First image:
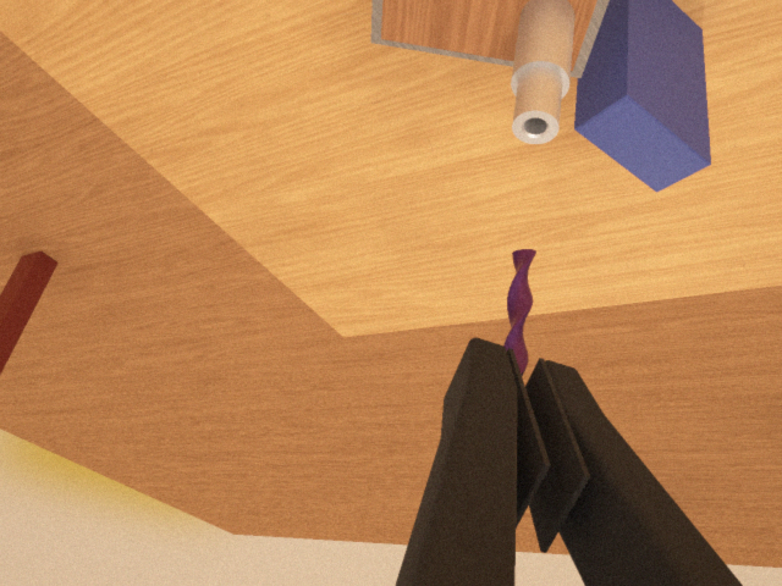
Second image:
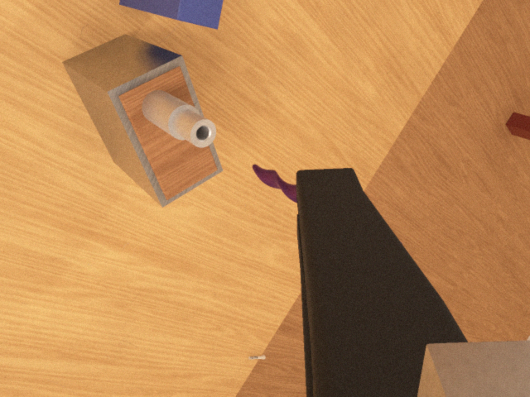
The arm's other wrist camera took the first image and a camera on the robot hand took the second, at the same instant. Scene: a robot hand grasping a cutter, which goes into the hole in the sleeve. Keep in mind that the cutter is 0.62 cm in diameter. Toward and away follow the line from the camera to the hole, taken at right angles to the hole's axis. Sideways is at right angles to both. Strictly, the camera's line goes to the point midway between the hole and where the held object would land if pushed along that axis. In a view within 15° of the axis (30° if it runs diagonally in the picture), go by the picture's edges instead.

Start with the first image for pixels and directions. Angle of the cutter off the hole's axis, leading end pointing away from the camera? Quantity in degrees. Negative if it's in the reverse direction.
0
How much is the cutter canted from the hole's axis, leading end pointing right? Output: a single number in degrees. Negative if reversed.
-1
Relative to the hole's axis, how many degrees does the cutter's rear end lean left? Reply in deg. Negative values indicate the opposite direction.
-1
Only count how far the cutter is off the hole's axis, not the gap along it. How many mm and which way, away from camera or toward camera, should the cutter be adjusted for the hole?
2 mm away from the camera.
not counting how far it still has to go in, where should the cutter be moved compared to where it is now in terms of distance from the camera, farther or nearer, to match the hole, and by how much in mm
farther, 2 mm
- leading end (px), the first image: [524, 252]
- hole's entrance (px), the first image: [535, 127]
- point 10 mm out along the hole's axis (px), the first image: [532, 154]
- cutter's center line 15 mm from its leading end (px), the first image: [519, 303]
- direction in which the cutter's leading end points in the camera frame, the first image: [0.17, -0.84, 0.52]
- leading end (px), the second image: [257, 169]
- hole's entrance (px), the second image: [203, 133]
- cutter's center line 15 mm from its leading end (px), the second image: [281, 183]
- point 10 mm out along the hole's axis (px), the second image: [214, 140]
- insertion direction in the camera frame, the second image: [-0.58, -0.39, 0.72]
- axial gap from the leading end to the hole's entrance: 45 mm
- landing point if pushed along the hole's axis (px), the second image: [199, 134]
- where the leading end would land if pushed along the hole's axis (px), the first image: [538, 123]
